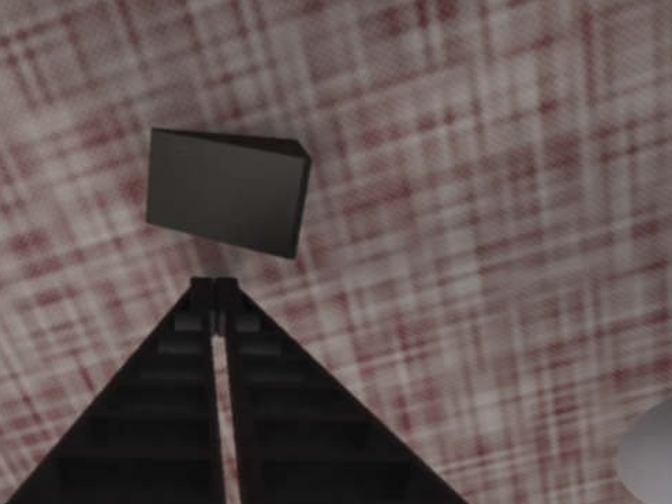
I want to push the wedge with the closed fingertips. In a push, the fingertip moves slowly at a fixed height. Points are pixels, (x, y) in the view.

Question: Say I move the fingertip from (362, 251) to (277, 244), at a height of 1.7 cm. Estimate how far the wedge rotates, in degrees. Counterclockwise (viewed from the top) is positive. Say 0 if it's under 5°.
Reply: -21
